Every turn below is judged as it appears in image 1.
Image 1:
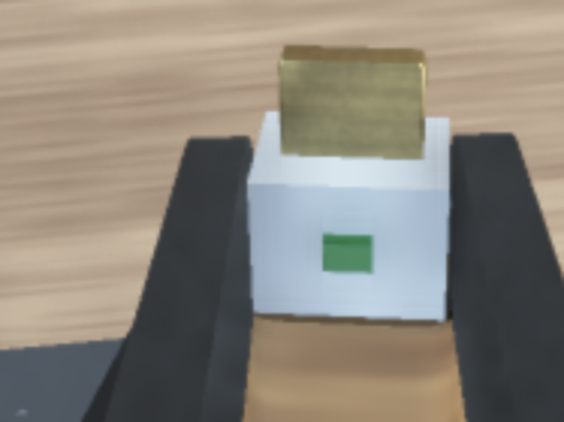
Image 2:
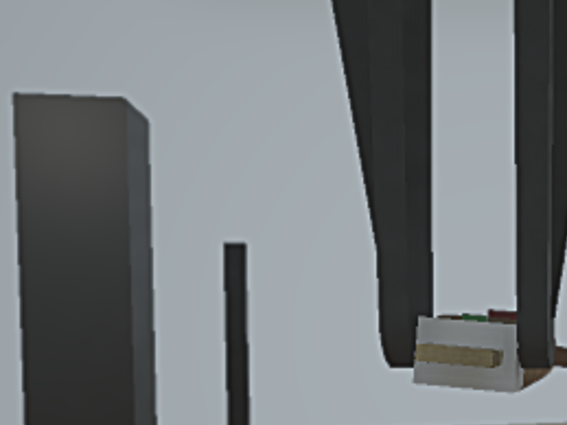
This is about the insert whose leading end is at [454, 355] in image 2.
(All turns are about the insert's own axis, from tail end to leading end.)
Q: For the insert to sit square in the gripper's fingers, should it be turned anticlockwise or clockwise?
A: anticlockwise

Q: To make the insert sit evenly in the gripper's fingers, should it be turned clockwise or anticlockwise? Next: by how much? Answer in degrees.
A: 5 degrees anticlockwise
